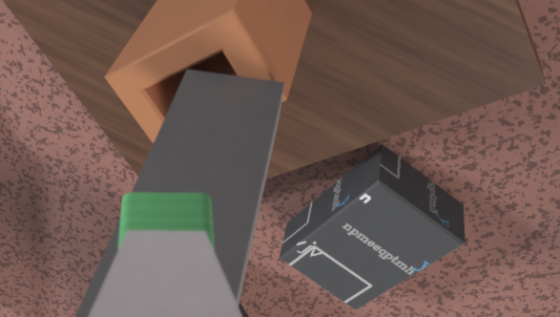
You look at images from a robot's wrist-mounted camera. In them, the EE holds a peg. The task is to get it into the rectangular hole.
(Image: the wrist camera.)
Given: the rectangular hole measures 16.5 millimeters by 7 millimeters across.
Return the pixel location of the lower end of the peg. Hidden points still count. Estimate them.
(233, 93)
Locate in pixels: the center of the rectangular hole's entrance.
(191, 89)
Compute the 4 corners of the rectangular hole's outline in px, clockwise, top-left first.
(143, 90), (221, 52), (243, 87), (165, 121)
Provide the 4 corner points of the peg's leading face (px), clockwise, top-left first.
(186, 69), (284, 82), (279, 117), (185, 103)
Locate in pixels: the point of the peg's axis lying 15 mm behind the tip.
(216, 144)
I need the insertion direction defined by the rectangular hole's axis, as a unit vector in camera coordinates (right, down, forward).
[0.28, -0.66, 0.70]
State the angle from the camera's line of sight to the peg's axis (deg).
31 deg
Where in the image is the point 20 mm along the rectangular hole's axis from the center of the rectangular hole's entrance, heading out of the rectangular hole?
(157, 158)
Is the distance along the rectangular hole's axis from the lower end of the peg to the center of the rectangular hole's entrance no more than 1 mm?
Yes
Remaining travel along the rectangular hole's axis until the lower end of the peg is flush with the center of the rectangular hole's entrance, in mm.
1 mm
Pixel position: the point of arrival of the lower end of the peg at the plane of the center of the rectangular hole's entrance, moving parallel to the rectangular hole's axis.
(234, 91)
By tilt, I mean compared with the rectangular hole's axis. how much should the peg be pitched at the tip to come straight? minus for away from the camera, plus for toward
+2°
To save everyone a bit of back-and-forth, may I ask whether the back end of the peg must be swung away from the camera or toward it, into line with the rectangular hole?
Away
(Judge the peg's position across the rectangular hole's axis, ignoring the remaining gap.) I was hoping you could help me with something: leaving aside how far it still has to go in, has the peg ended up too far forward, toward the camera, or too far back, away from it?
forward
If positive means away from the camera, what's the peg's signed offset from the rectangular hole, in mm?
-3 mm
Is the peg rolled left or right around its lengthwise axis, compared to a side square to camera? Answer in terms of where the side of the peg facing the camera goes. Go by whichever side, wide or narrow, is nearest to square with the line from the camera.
Left
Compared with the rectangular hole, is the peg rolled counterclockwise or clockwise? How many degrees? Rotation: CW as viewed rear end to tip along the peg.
Clockwise, 35 deg
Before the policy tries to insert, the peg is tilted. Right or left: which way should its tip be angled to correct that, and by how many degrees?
Right, 2 degrees
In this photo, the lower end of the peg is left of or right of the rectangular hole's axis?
Right
